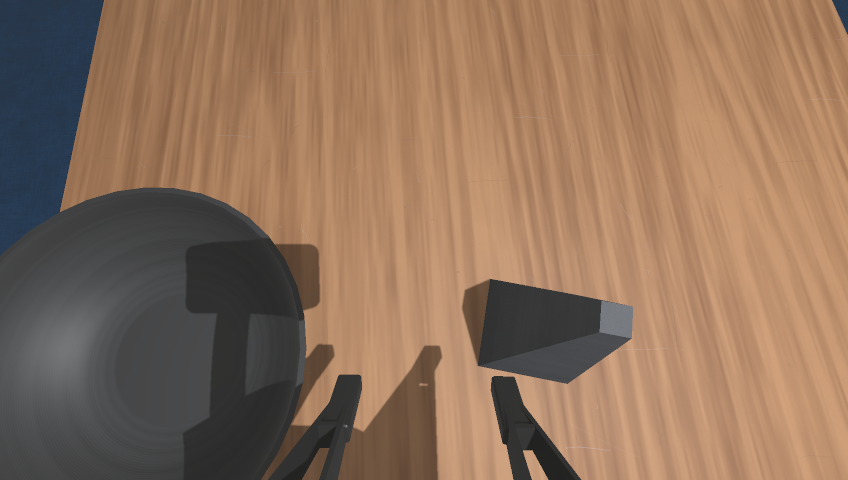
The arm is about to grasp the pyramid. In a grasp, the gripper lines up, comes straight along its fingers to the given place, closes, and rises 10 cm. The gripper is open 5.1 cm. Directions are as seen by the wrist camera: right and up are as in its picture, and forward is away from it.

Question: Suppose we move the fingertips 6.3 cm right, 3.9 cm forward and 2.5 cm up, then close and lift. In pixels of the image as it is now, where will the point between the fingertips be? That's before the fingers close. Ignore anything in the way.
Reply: (550, 301)

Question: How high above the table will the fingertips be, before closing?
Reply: 4.8 cm

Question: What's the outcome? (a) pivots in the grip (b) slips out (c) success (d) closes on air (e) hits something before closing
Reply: c

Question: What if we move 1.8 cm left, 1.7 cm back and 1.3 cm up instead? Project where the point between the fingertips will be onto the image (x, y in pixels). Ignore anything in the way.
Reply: (376, 364)

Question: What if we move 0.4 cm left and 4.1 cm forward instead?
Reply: (418, 351)

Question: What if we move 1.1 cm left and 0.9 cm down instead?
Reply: (398, 406)

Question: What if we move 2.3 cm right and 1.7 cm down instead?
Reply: (485, 424)
